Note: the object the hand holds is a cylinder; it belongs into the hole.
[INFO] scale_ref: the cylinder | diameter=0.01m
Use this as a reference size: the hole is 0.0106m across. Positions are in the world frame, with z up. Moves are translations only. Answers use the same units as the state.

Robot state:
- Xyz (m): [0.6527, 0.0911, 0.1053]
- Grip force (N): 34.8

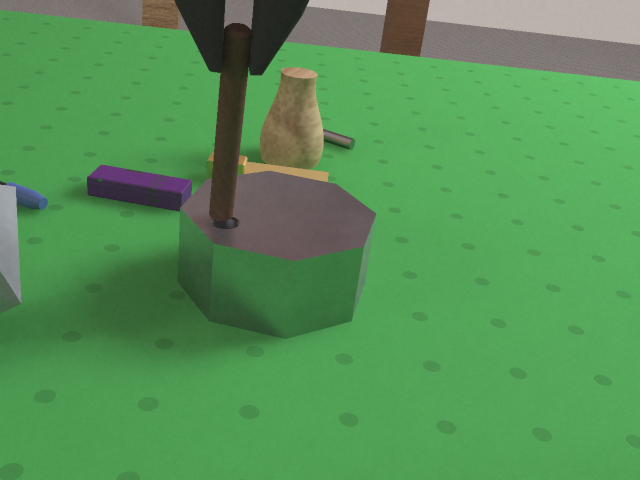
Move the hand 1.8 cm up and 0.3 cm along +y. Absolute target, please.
[0.6527, 0.0941, 0.1233]
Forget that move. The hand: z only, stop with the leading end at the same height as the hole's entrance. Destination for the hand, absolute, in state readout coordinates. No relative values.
[0.6527, 0.0911, 0.1044]
